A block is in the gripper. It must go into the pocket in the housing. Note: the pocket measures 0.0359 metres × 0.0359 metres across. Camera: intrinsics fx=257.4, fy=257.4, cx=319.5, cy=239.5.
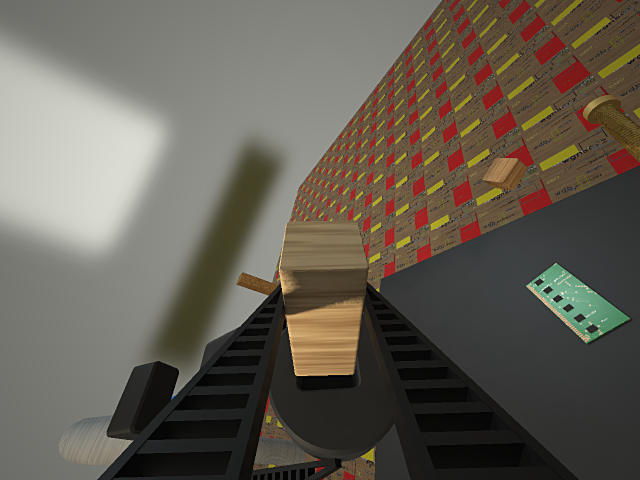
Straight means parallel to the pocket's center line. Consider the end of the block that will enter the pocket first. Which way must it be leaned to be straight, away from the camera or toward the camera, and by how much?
Away from the camera, 8.0°
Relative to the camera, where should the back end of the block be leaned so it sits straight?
Toward the camera
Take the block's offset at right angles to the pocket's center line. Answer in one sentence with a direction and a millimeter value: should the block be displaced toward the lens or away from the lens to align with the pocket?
It should be displaced 2.3 mm away from the lens.
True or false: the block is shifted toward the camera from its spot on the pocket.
True
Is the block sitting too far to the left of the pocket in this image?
Yes
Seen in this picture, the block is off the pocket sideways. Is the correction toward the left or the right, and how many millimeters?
Toward the right, 1.6 mm
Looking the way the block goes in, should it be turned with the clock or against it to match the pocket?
Against it
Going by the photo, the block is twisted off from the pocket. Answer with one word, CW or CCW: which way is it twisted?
CW
